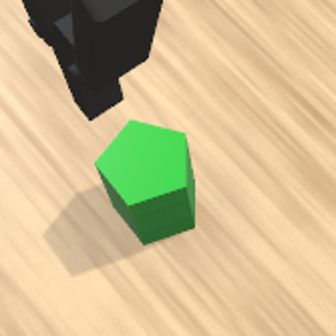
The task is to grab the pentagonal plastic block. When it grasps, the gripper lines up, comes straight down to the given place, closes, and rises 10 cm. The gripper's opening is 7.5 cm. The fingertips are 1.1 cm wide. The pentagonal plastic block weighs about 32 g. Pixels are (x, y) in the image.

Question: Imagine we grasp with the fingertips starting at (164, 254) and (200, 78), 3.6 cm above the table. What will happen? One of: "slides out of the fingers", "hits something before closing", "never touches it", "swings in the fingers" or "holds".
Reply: holds
